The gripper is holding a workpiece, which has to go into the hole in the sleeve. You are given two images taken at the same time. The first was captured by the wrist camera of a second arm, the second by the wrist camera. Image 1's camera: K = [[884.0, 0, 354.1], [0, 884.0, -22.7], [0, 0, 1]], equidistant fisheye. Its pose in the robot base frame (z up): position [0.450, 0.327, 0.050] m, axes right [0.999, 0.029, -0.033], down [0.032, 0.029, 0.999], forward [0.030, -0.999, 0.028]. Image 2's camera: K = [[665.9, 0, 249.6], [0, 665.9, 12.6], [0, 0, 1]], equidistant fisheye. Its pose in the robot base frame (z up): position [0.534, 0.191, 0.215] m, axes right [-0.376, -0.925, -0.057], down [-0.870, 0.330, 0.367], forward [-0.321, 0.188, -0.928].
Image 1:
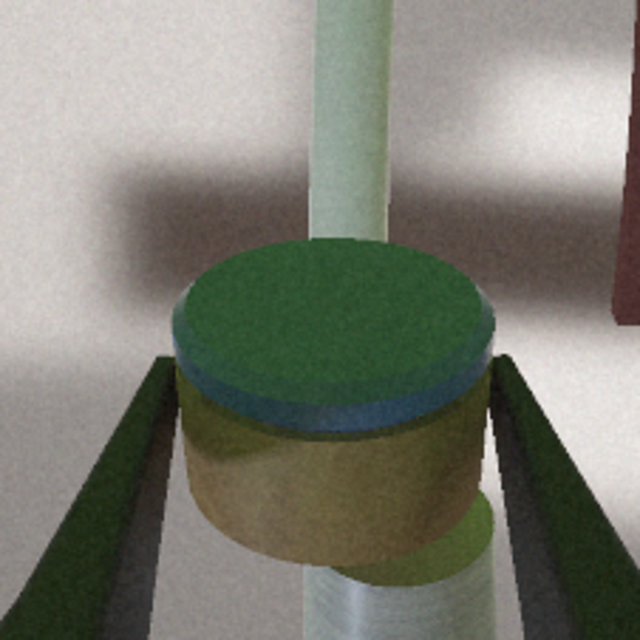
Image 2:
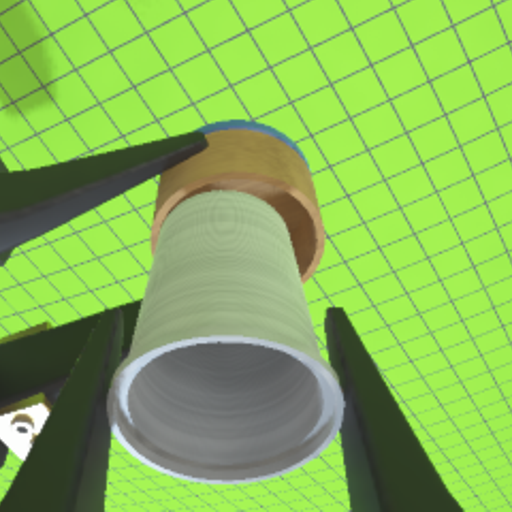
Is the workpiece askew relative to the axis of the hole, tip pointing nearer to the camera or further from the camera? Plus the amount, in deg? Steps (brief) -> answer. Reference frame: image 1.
Tip at (400, 520)
20 mm back along its center line: (402, 614)
If it were straight, that would be at (395, 616)
The difference has a component of 1.9 px further from the camera
At about 5.0 px/mm, that's 1.9 / 5.0 = 0.4 mm
Its rear end leans asin(0.4 / 20) = 1° that way, so its tip points nearer to the camera
Answer: Nearer, 1°

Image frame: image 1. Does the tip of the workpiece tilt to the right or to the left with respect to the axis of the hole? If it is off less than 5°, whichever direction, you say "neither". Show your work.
Tip at (400, 520)
20 mm back along its center line: (402, 614)
If it were straight, that would be at (395, 616)
The difference has a component of 7.0 px to the right
At about 7.16 px/mm, that's 7.0 / 7.16 = 1.0 mm
Its rear end leans asin(1.0 / 20) = 3° that way, so its tip points to the left
Answer: neither

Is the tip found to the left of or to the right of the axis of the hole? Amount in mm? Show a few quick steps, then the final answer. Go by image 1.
Tip at (400, 520), hole at (334, 465)
Gap along the axis ≈ 10.4 mm
Pushed straight in, it lands at (402, 461)
Its miss has a component of 68.4 px to the right
Scale that way ≈ 8.25 px/mm
Offset = 68.4 / 8.25 = 8.3 mm
Answer: Right, 8.3 mm

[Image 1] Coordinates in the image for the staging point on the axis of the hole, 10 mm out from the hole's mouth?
(335, 522)

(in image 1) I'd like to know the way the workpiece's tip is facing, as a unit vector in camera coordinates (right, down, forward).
[-0.05, -0.99, -0.16]

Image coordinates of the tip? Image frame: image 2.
(224, 246)

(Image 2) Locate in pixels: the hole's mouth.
(237, 245)

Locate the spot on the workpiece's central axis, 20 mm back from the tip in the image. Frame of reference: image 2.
(224, 316)

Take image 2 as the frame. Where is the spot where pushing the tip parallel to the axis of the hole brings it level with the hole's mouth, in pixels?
(223, 214)

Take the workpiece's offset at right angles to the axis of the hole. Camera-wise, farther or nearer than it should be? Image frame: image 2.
Nearer

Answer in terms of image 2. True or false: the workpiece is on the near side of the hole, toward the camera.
True
